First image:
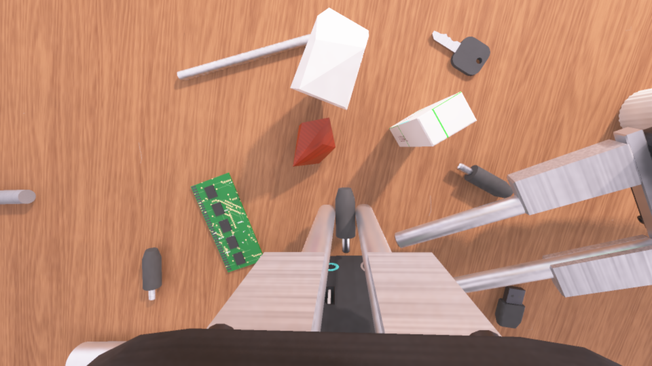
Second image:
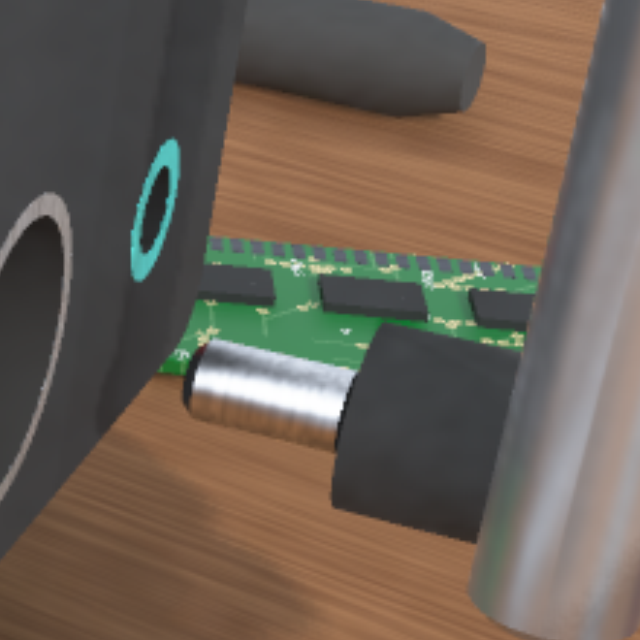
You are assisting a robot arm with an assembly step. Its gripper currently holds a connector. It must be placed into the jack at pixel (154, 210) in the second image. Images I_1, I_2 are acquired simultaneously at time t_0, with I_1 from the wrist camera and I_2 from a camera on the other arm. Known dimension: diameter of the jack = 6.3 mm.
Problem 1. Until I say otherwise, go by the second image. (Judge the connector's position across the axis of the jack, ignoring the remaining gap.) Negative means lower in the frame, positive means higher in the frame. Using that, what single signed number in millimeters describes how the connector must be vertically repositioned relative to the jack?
+10.3 mm

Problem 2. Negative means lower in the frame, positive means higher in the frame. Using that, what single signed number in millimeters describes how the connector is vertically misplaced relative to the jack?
-10.3 mm

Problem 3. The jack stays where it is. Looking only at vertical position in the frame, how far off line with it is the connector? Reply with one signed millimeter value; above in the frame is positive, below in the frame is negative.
-10.3 mm

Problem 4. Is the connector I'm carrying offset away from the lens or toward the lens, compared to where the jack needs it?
It's offset toward the lens.
